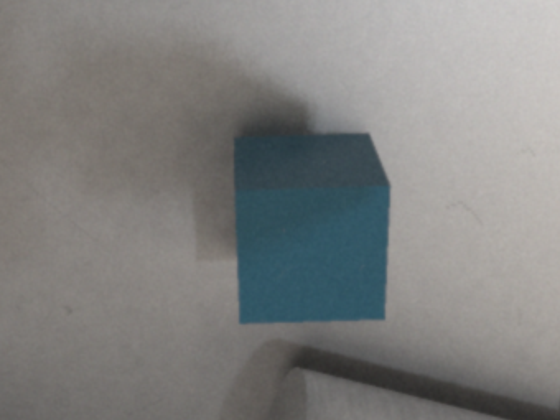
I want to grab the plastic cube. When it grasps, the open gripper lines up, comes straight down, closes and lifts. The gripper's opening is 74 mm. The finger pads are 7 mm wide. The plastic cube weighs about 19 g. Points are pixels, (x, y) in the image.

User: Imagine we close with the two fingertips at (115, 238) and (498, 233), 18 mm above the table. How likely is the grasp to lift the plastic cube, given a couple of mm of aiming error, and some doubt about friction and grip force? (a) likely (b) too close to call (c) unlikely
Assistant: a
